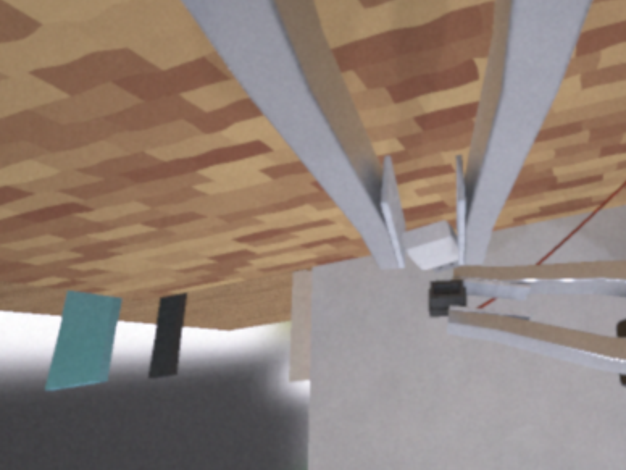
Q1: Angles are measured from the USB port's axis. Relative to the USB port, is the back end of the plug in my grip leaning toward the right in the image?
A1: No
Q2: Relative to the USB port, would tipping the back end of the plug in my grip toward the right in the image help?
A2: Yes
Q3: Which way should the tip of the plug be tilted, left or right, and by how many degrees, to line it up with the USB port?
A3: Left, 11 degrees
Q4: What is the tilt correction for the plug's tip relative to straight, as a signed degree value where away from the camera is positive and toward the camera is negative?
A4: -8°
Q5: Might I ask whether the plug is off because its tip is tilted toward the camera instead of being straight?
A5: No
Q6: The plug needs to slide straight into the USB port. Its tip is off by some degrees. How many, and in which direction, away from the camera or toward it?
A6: 8 degrees, away from the camera.
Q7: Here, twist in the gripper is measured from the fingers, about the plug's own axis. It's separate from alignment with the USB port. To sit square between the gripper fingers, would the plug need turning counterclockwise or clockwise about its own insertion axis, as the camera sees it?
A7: Clockwise
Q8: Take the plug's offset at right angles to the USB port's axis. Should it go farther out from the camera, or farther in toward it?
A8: Farther in toward the camera, 1.5 mm.
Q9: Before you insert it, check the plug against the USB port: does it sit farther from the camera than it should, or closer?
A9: Farther
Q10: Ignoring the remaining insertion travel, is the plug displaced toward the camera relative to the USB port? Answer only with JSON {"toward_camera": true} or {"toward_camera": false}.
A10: {"toward_camera": false}
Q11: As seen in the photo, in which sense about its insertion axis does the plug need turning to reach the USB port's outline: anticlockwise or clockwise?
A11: clockwise
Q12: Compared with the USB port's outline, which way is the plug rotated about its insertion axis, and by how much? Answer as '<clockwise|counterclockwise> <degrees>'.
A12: counterclockwise 11
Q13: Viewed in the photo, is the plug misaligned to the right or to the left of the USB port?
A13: Right
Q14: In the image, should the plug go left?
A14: Yes
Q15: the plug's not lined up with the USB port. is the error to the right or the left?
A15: to the right
